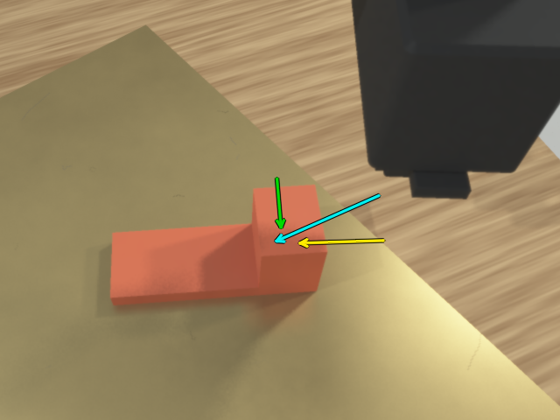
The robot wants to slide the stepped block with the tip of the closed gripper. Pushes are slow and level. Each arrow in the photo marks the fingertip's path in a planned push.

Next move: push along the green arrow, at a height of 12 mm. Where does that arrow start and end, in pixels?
From [277, 178] to [281, 227]

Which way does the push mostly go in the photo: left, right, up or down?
down

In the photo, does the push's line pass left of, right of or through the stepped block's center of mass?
Right of it

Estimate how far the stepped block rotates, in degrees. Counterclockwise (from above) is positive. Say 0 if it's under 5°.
-26
